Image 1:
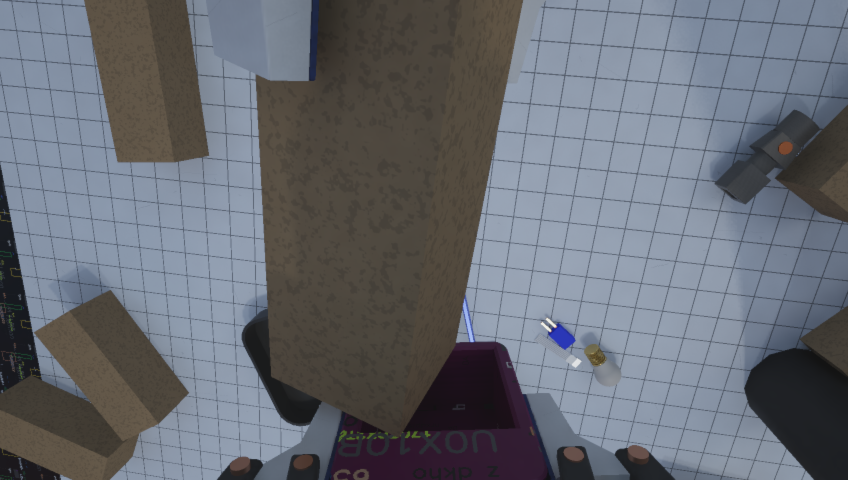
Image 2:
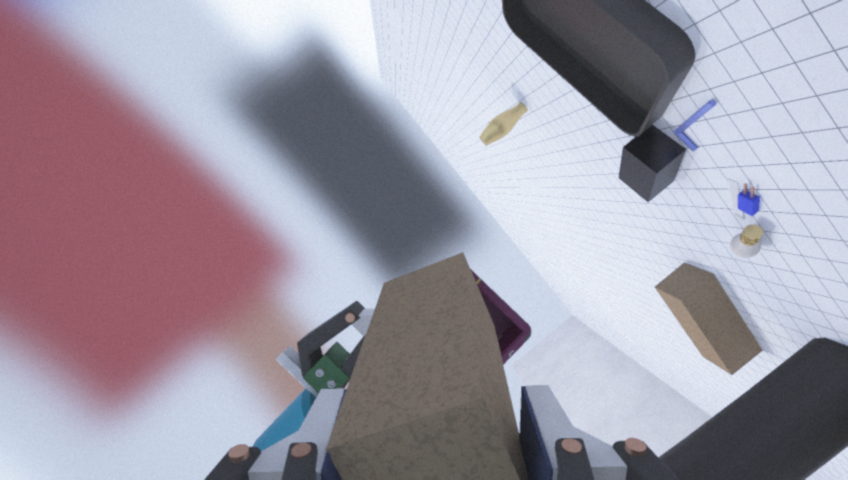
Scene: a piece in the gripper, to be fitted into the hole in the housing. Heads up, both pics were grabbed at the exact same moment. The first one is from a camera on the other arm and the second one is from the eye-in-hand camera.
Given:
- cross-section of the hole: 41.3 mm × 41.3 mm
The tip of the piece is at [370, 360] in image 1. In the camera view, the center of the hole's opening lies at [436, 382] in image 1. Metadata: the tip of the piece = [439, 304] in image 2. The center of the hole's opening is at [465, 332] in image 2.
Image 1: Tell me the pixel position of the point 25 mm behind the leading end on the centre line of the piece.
[375, 293]

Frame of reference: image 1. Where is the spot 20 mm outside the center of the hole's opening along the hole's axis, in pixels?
[433, 323]

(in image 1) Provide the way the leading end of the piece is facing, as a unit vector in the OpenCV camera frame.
[-0.12, 0.88, 0.47]

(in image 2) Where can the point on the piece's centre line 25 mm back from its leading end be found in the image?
[438, 328]

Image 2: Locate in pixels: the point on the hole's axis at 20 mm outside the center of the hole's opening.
[468, 342]

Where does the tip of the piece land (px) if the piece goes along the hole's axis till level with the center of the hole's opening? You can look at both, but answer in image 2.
[439, 302]

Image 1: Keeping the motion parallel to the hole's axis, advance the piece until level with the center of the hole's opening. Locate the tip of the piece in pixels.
[371, 380]

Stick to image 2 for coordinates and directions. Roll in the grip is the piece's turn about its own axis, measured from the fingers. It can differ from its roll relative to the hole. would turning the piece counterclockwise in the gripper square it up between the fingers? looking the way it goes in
no

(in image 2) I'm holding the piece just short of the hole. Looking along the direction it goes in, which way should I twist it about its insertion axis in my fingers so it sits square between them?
Clockwise

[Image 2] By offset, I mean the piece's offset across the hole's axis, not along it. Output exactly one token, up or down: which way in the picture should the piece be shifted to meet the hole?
down

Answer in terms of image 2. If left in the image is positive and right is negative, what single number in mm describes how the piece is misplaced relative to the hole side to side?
+13.0 mm

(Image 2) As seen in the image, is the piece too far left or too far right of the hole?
Too far left

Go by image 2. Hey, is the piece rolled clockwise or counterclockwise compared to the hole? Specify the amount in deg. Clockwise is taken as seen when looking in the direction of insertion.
24° clockwise

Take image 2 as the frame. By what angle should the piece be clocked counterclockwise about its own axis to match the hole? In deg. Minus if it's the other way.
+24

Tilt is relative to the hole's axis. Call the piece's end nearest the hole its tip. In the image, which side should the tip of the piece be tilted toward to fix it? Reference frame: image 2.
Left

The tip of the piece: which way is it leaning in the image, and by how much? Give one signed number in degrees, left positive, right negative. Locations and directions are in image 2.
-2°

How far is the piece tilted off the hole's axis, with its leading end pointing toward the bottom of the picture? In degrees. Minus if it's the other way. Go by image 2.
-15

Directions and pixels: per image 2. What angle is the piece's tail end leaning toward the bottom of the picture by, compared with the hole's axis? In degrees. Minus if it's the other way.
+15

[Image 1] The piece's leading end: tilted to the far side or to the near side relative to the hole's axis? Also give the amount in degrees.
13° to the far side

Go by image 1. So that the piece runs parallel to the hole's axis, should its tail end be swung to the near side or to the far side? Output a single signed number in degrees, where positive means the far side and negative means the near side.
+13
